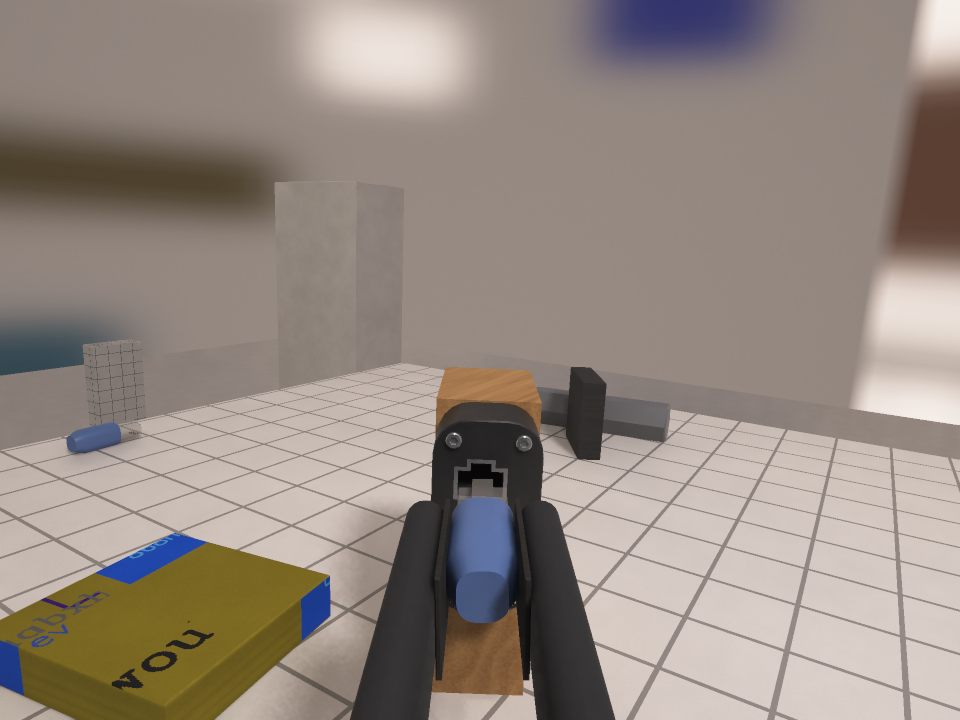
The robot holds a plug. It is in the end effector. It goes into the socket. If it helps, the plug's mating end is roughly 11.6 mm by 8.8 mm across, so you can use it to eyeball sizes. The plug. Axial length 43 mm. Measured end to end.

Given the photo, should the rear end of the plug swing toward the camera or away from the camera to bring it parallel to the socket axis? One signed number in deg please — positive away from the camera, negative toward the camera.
0
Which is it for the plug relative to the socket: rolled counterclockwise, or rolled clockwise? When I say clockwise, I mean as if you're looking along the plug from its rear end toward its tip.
Counterclockwise
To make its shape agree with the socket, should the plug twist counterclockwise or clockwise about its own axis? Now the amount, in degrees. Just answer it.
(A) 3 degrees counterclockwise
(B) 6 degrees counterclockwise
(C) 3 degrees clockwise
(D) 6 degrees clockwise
C
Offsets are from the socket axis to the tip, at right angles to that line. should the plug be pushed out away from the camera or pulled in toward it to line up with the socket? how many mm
pushed out away from the camera, 0.8 mm
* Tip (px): [482, 500]
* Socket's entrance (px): [480, 484]
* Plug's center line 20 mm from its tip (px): [482, 537]
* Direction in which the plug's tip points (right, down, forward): [0.00, -0.21, 0.98]
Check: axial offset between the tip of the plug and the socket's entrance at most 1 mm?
No
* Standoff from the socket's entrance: 12.4 mm
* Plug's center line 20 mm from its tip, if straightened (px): [482, 537]
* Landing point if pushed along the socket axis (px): [482, 481]
